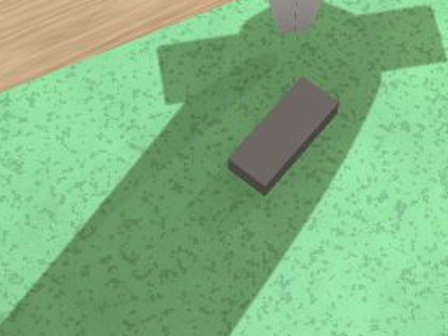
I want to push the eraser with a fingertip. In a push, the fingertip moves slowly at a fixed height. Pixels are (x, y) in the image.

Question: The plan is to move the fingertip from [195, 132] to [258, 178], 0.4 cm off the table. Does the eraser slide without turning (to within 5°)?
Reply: No.
